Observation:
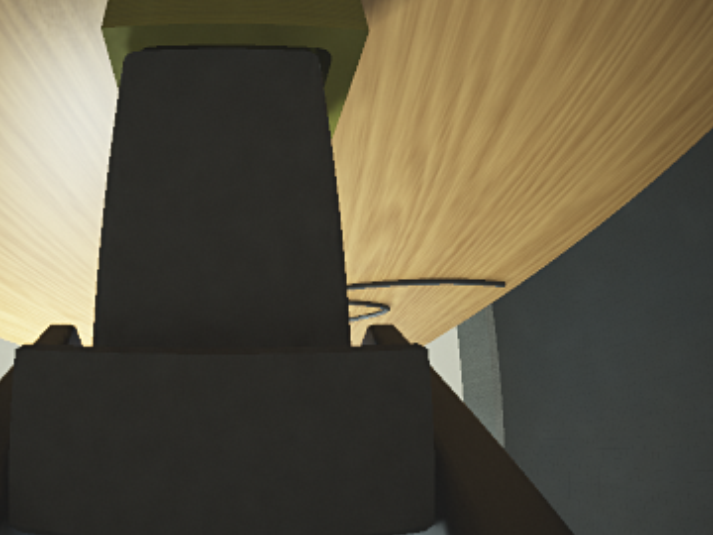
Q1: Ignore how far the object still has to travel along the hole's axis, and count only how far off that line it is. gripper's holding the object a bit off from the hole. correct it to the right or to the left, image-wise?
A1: to the right
